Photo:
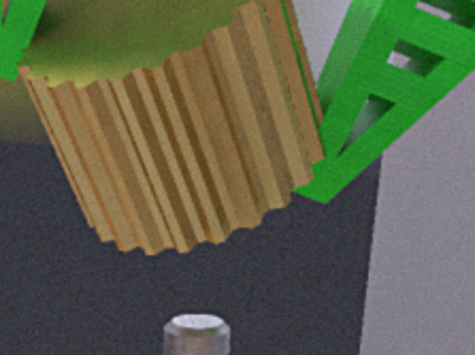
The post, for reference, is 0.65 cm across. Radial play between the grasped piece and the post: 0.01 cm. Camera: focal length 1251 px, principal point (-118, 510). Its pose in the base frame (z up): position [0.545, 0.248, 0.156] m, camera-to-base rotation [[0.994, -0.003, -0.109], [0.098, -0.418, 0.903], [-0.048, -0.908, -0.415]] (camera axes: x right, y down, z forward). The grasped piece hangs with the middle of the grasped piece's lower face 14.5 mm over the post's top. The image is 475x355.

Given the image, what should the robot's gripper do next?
Swing the grasped piece's back end 19 degrees right and 26 degrees away from the camera, pivoting on its leading end. Move the grasped piece 3.3 mm toward the camera. Then push it straight on.
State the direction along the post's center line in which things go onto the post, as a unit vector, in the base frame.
[0.00, 0.00, -1.00]
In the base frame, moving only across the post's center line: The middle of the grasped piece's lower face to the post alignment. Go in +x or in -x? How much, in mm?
-x, 0.1 mm
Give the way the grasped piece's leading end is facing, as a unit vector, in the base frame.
[0.38, 0.37, -0.85]
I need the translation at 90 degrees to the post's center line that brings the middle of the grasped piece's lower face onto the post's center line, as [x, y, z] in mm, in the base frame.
[-0.1, -3.4, 0.0]
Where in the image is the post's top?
(197, 321)
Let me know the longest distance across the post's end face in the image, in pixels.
50 px
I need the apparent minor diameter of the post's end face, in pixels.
14 px
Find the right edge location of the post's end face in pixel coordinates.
(222, 321)
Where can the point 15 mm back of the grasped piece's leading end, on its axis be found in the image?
(155, 41)
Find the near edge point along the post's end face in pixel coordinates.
(196, 328)
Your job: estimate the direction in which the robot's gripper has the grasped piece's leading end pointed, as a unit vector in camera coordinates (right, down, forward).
[0.45, 0.61, 0.65]
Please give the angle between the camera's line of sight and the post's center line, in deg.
74 degrees
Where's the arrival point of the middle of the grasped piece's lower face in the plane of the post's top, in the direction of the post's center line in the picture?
(194, 312)
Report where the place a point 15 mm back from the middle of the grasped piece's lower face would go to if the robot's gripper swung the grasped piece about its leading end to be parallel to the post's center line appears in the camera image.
(211, 9)
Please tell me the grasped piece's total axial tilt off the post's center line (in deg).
32 degrees
